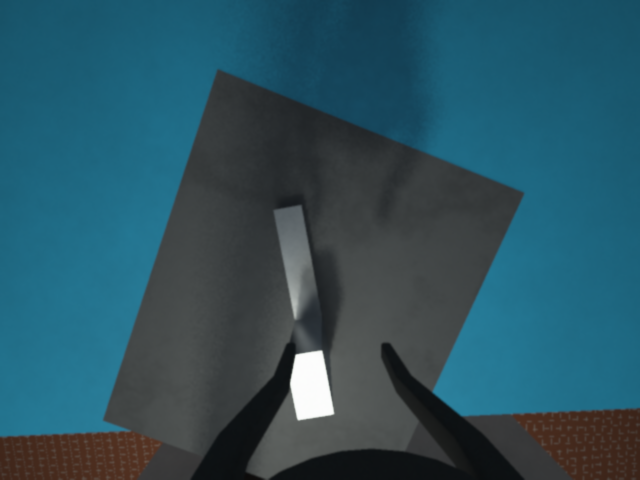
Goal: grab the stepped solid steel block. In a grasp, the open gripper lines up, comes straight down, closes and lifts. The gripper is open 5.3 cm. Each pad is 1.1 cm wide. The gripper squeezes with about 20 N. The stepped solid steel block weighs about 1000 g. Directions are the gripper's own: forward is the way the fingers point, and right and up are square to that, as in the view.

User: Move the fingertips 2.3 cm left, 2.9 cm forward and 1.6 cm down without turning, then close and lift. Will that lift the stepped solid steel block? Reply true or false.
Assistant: true
